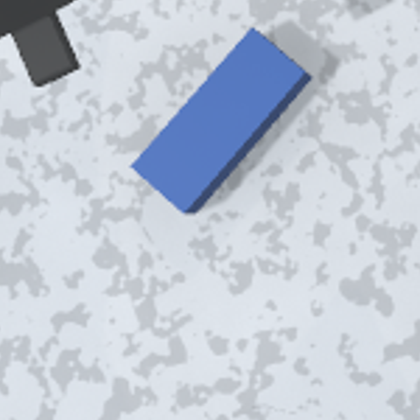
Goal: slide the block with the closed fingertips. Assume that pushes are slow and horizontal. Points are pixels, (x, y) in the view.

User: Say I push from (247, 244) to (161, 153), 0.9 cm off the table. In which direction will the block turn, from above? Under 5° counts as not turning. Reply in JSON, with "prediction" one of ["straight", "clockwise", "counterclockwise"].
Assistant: {"prediction": "clockwise"}
